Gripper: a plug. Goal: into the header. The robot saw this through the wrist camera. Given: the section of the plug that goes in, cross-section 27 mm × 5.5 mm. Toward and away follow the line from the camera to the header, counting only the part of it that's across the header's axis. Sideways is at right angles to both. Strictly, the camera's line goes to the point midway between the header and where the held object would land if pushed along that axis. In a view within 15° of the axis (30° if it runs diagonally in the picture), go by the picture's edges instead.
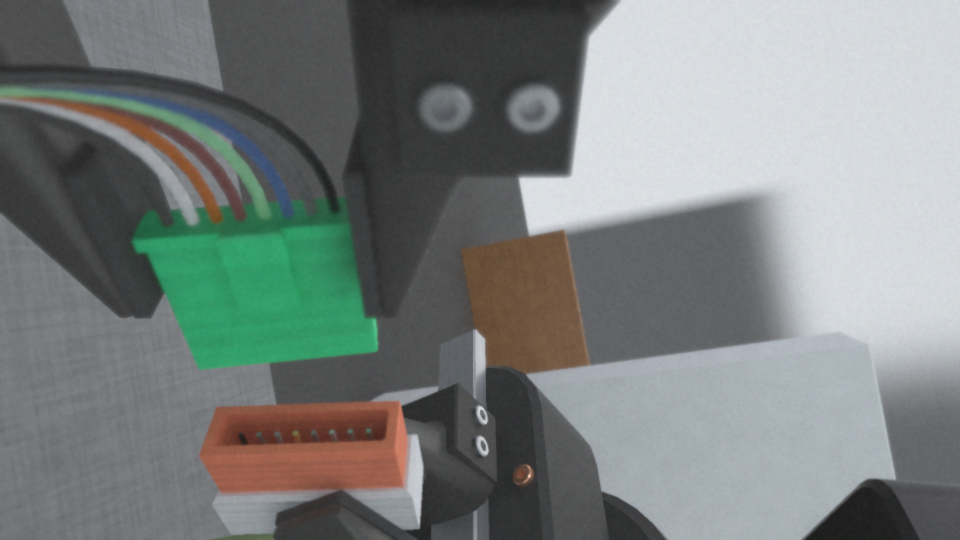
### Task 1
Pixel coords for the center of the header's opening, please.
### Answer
[302, 427]

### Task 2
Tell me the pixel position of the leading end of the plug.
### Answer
[290, 348]

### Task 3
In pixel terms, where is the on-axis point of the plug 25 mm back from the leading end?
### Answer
[254, 222]

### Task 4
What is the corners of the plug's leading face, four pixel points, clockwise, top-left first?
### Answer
[204, 344], [376, 327], [377, 352], [198, 371]

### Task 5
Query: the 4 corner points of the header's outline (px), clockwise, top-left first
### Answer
[223, 414], [389, 409], [385, 440], [212, 446]

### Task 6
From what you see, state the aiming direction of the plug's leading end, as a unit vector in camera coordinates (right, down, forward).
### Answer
[-0.01, 0.74, 0.67]

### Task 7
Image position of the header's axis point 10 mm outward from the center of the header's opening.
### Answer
[287, 389]

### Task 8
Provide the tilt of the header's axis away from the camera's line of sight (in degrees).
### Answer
38°

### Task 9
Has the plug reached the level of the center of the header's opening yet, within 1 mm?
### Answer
no

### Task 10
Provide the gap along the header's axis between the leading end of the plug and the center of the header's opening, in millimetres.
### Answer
11.6 mm

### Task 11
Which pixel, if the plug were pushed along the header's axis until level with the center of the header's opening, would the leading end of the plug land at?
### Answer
[307, 393]

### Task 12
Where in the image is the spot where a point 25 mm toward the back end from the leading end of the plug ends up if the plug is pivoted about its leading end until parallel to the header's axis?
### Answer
[244, 222]

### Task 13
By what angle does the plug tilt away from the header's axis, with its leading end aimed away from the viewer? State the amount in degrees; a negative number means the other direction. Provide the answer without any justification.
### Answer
1

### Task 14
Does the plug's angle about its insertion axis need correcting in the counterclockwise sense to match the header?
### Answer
No.

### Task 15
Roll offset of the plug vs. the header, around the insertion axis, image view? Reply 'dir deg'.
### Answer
ccw 8

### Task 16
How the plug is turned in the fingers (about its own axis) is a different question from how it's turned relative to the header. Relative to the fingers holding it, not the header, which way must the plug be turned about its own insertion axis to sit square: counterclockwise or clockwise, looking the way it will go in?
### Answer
Clockwise

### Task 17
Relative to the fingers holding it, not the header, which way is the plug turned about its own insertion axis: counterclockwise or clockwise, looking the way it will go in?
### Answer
Counterclockwise

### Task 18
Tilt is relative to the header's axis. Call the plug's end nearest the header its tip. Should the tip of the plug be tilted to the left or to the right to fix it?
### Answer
The tip should be tilted to the right.

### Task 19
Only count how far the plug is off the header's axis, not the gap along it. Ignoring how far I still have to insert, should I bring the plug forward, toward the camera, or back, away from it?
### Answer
I should bring it forward.
